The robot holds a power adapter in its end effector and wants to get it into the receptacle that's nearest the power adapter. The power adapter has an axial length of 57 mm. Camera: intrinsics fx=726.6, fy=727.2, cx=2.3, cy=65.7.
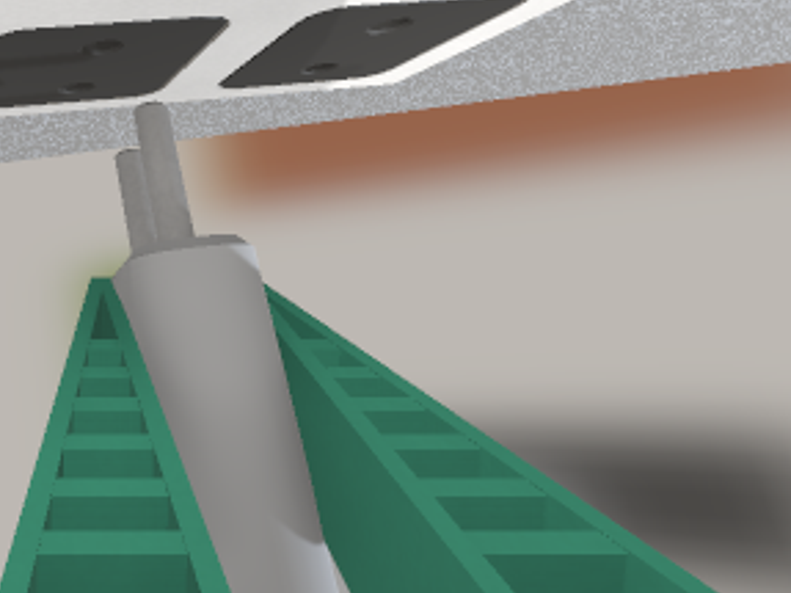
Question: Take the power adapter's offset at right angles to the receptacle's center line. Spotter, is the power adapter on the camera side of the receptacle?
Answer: No
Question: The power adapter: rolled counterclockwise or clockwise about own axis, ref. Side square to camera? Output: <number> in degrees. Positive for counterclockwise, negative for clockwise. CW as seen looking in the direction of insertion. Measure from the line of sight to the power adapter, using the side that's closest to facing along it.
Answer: -12
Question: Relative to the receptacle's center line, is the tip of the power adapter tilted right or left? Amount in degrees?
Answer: 1° left
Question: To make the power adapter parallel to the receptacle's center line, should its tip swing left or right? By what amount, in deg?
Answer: 1° right
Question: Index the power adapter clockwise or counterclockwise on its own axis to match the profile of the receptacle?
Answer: clockwise
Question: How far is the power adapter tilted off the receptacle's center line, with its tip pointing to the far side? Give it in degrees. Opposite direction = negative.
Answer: 7
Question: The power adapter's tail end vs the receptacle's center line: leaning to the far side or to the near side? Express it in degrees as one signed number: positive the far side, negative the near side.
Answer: -7
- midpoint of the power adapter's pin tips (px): (138, 131)
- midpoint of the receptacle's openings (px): (88, 70)
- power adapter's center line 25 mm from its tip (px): (174, 319)
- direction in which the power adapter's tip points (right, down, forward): [-0.10, -0.90, 0.41]
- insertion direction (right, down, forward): [-0.10, -0.95, 0.29]
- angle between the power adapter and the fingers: 56°
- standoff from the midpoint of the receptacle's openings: 8.9 mm
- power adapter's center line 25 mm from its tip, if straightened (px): (168, 320)
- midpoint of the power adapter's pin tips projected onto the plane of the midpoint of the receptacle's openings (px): (128, 70)
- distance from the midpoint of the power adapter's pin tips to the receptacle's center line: 6.4 mm
